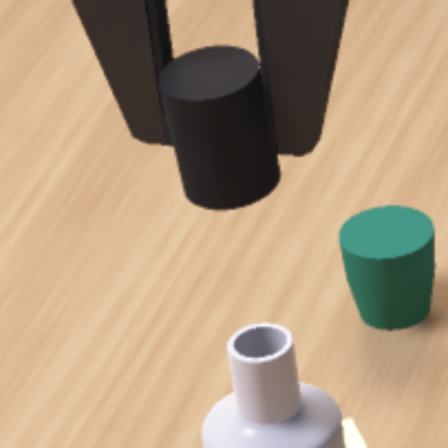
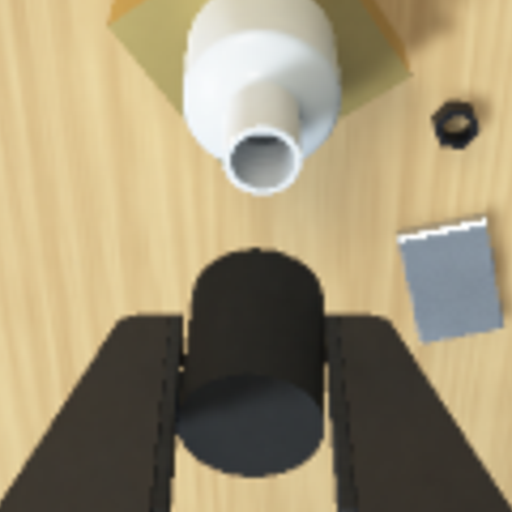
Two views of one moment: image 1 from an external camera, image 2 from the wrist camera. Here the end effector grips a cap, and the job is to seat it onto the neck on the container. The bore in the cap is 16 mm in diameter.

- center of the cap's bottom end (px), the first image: (232, 182)
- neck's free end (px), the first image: (260, 342)
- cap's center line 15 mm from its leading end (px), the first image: (219, 122)
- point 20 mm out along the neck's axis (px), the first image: (249, 265)
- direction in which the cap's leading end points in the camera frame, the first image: [0.10, 0.82, 0.57]
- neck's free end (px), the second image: (262, 161)
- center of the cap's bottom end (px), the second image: (258, 299)
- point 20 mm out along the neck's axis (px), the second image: (263, 224)
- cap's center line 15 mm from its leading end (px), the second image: (254, 366)
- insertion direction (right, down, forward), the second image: [0.00, -0.62, 0.79]
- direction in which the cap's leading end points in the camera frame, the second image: [0.04, -0.66, 0.75]
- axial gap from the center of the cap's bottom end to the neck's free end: 40.6 mm
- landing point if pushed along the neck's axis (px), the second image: (257, 161)
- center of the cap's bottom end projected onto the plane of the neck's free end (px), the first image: (256, 341)
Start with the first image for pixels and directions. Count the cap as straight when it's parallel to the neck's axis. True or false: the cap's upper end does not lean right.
true
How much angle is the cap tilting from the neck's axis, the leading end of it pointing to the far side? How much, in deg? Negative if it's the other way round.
2
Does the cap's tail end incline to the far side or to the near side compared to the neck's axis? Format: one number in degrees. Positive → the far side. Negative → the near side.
-2
